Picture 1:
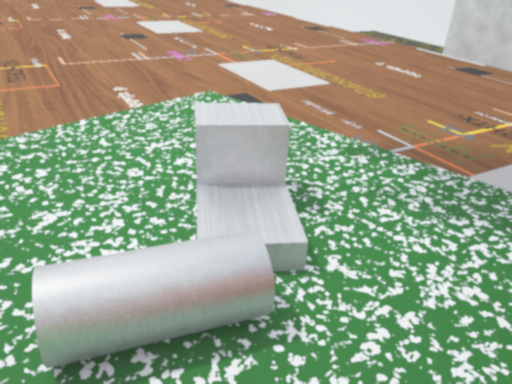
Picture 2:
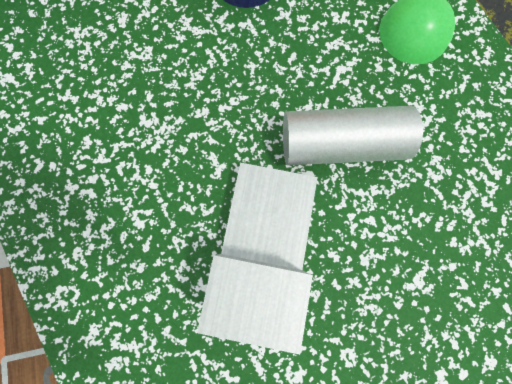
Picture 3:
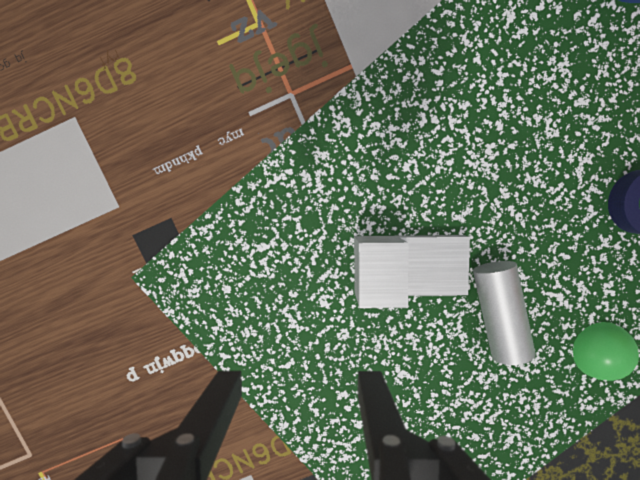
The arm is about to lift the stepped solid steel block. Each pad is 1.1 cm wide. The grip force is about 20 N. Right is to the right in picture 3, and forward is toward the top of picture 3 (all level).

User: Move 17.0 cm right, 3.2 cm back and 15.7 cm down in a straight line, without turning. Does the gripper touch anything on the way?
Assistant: No
